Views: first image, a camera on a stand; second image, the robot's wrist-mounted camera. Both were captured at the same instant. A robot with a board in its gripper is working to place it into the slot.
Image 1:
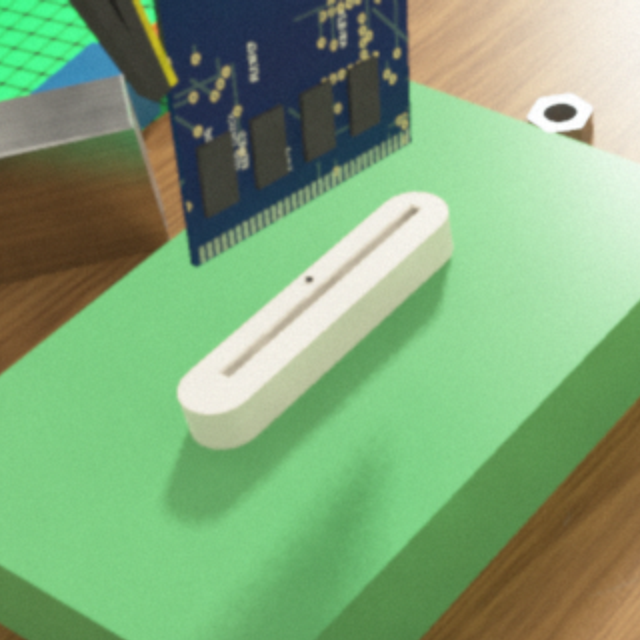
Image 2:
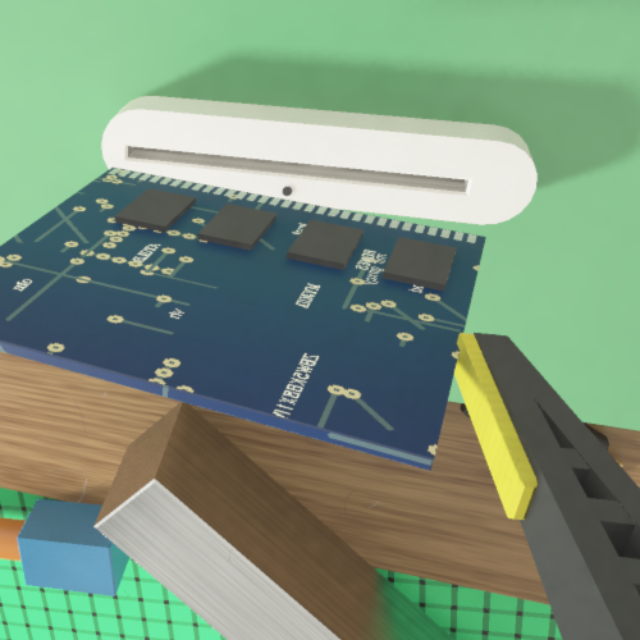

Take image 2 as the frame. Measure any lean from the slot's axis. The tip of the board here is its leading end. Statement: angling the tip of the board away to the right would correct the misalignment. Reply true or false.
false
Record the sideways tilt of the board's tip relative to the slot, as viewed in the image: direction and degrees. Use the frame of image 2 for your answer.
Right, 8.8°
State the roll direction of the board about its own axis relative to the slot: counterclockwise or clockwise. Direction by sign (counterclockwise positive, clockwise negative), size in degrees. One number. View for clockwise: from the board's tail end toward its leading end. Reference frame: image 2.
-1.4
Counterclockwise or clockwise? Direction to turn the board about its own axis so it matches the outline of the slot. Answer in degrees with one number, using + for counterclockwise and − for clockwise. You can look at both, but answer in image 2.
+1.4
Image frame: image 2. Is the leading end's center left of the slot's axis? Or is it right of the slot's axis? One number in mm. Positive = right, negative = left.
+1.0
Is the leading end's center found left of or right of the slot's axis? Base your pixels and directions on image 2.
right
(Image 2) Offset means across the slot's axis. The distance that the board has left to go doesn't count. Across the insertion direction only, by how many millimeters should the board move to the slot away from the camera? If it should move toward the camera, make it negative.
+2.7 mm
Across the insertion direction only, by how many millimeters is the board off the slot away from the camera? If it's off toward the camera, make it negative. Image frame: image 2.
-2.7 mm
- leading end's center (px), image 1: [307, 200]
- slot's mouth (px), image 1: [324, 286]
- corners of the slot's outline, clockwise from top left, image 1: [221, 371], [411, 205], [419, 209], [229, 375]
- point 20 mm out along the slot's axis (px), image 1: [307, 214]
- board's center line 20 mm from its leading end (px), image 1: [300, 113]
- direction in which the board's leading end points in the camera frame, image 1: [-0.05, 0.72, 0.70]
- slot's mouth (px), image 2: [289, 169]
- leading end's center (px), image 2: [285, 203]
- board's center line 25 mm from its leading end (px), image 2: [243, 254]
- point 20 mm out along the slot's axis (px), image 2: [278, 205]
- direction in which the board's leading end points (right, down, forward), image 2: [0.43, -0.42, 0.80]
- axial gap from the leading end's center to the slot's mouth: 25.3 mm
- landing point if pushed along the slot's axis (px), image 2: [298, 157]
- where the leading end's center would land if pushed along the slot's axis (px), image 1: [329, 294]
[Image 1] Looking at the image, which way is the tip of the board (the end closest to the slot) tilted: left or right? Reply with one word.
left
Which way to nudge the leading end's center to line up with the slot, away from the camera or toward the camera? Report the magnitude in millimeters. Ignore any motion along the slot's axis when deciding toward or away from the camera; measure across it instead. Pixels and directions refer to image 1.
2.8 mm away
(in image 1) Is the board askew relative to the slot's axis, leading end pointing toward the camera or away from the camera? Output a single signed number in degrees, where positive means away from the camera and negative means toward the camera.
-4.8
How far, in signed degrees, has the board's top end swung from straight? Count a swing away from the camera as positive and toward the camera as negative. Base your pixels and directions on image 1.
+4.8°
